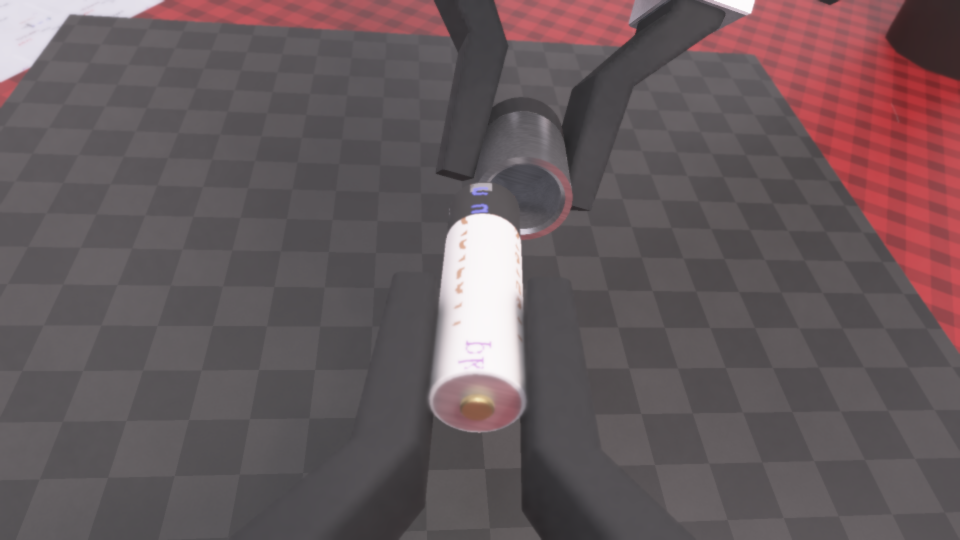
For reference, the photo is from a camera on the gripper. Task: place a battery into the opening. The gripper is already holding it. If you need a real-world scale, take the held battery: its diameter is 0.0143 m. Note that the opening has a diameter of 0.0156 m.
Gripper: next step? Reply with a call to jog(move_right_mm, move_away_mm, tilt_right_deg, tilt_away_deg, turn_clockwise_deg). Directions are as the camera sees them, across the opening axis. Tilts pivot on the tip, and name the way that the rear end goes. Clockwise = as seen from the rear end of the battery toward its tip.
jog(7.9, -1.7, 0, 0, 0)
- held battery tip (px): [484, 210]
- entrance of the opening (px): [523, 200]
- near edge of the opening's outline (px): [523, 167]
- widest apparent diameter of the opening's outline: 76 px
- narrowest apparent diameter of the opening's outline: 64 px
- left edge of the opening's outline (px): [485, 200]
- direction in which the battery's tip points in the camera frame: [0.03, -0.63, 0.77]
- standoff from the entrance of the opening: 1 mm
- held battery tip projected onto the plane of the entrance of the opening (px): [484, 207]
